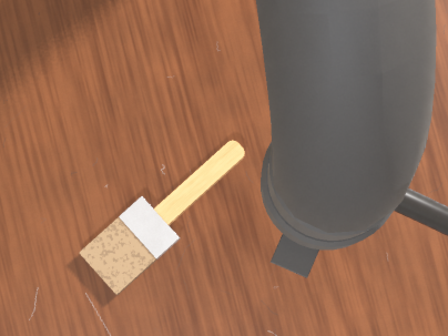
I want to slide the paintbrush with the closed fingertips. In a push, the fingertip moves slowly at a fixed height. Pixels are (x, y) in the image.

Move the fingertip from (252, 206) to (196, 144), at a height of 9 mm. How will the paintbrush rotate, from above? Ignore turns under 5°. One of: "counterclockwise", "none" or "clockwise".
counterclockwise
